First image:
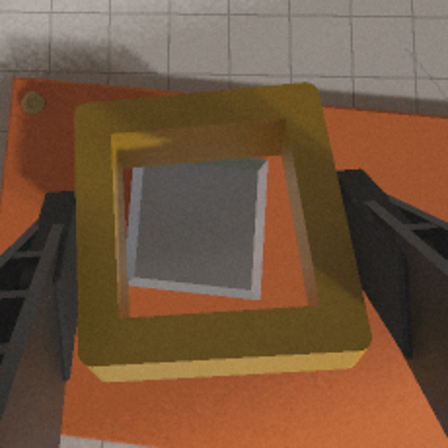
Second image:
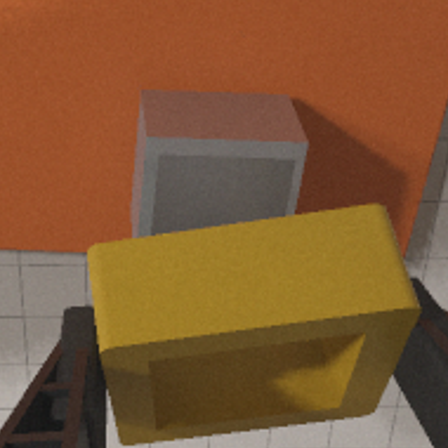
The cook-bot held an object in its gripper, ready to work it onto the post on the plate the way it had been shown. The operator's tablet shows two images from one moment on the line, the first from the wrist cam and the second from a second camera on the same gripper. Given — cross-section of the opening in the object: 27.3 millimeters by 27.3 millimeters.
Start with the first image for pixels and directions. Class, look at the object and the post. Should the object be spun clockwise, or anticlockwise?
clockwise
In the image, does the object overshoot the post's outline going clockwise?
No.
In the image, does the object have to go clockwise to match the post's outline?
Yes.
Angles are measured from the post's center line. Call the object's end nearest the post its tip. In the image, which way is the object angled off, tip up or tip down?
Tip down
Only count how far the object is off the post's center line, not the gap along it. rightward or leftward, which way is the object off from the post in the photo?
rightward
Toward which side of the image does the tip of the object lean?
Right
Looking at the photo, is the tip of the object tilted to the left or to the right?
To the right.
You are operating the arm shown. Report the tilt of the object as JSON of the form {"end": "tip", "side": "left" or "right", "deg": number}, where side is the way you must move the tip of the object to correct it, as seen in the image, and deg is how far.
{"end": "tip", "side": "left", "deg": 5.2}
